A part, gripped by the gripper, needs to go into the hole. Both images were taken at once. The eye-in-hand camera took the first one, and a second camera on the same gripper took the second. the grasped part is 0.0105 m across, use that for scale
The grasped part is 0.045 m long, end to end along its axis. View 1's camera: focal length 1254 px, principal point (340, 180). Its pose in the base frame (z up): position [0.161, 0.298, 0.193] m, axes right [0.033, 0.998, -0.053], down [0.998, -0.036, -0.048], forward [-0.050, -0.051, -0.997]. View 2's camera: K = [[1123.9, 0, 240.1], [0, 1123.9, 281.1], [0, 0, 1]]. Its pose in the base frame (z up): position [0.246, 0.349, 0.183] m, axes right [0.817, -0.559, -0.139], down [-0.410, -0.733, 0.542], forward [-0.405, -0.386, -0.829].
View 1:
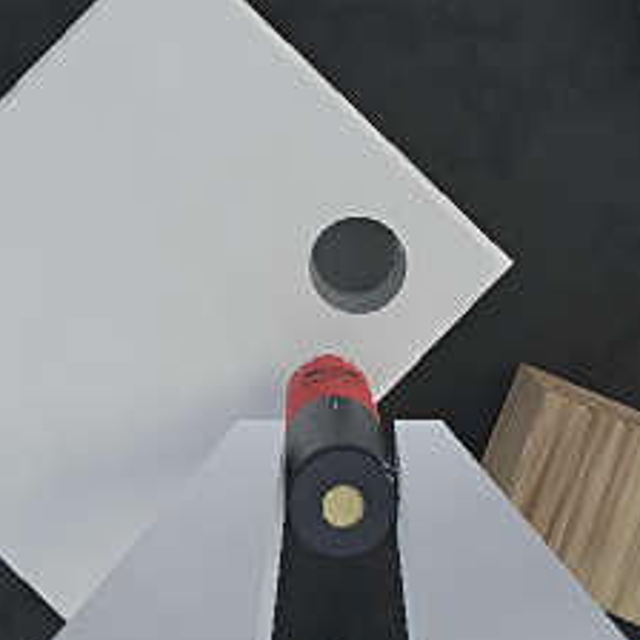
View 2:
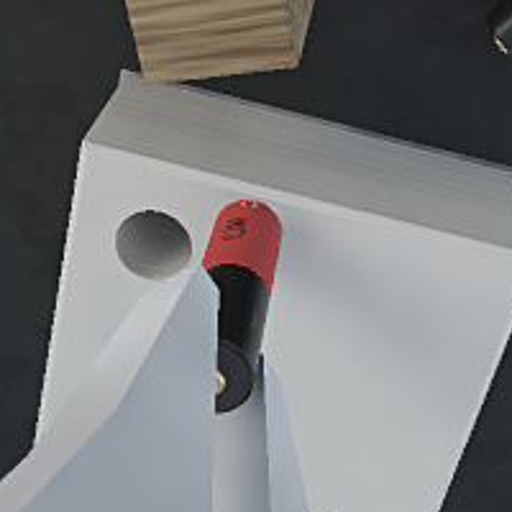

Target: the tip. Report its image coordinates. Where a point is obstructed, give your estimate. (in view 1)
(327, 396)

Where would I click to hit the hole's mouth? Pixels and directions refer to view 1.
(357, 265)

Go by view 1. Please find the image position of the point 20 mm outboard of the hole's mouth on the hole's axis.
(360, 279)

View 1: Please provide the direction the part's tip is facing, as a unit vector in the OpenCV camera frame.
[-0.04, -0.04, 1.00]

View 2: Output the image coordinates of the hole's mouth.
(153, 246)

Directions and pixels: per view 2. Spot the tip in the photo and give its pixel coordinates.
(248, 230)

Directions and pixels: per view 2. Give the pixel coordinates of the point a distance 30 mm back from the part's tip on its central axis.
(224, 322)

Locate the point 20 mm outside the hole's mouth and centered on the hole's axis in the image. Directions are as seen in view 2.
(126, 308)

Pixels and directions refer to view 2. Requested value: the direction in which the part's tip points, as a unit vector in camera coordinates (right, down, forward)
[0.11, -0.43, 0.89]

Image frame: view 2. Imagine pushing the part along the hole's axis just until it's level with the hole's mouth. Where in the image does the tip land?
(250, 221)

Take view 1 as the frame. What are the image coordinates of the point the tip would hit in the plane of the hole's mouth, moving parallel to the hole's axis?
(328, 391)

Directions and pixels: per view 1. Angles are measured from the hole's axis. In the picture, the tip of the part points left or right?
left

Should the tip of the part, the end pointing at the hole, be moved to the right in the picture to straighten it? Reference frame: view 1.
Yes

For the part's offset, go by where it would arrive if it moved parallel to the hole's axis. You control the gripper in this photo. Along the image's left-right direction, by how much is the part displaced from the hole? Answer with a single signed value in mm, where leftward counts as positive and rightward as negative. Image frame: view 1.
+3.7 mm

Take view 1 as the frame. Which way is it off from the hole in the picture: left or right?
Left

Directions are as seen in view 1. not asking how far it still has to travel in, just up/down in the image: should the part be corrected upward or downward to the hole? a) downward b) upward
b

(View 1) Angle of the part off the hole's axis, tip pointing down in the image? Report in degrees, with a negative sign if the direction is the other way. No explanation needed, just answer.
-2

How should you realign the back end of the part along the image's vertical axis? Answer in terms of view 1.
Tilt it up
